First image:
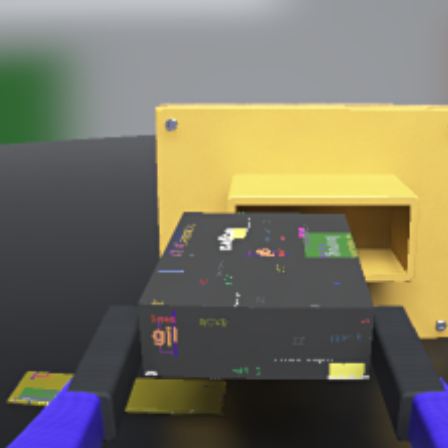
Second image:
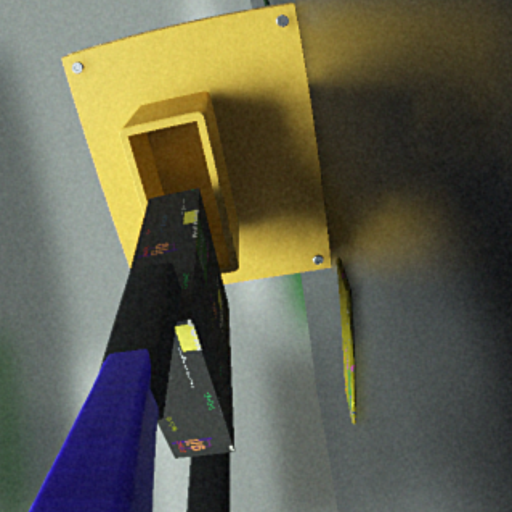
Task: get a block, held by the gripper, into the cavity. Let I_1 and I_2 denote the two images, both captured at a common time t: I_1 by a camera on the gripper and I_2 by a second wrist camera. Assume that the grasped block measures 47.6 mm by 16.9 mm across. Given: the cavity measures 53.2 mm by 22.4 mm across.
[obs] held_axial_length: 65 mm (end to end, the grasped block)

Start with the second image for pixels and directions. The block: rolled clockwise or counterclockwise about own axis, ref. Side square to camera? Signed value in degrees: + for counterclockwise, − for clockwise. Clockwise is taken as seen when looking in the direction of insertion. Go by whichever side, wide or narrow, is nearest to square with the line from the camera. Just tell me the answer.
17
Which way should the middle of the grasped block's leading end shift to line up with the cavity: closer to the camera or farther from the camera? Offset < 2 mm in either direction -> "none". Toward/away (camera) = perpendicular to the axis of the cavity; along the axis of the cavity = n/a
Closer
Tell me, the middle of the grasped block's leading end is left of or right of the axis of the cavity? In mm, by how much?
Right, 6.4 mm
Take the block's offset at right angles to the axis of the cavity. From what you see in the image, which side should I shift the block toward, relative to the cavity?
The left
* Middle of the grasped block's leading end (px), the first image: (263, 240)
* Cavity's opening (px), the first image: (323, 241)
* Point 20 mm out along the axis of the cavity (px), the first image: (330, 262)
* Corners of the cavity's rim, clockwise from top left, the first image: (235, 205), (411, 204), (406, 274), (235, 276)
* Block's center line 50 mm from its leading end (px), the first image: (257, 313)
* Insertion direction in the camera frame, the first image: [0.00, -0.18, 0.98]
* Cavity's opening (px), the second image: (181, 204)
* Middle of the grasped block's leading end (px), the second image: (191, 254)
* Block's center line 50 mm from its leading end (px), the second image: (184, 357)
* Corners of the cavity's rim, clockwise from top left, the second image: (127, 136), (196, 120), (231, 266), (169, 276)
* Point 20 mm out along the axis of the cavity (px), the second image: (175, 232)
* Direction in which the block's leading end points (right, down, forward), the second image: [-0.01, -0.58, 0.81]
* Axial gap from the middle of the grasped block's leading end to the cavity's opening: 2.2 mm
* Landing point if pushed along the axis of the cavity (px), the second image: (191, 251)
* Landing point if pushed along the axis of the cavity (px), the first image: (263, 238)
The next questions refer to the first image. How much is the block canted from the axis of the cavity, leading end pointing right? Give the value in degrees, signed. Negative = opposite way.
2
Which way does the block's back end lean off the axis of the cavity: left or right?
Left
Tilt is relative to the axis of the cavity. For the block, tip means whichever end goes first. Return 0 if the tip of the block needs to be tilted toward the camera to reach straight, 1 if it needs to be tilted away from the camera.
1
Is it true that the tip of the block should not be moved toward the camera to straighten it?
Yes
